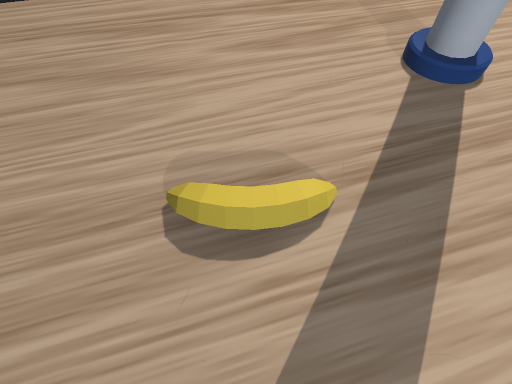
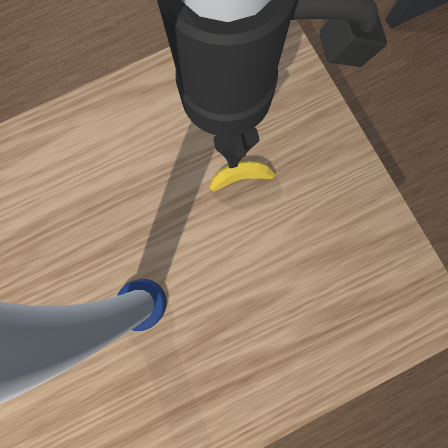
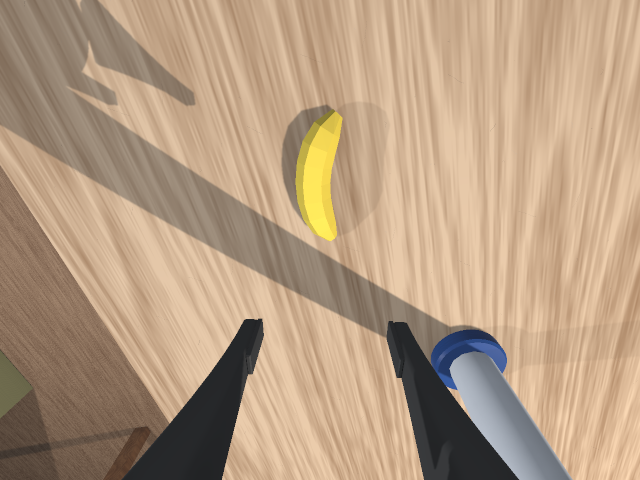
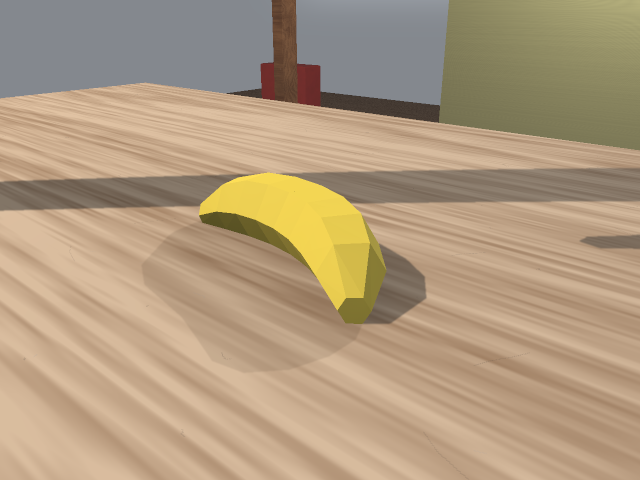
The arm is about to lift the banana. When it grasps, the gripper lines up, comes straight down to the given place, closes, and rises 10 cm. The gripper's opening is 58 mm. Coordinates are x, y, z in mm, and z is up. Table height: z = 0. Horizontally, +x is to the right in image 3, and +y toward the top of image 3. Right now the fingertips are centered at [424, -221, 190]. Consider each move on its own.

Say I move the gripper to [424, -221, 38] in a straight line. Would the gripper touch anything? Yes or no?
No

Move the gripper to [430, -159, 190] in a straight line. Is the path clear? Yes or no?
Yes

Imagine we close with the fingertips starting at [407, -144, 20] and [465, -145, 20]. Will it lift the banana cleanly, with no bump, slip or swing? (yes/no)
no

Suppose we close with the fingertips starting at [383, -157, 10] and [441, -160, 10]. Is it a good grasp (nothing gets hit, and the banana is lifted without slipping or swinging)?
Yes.
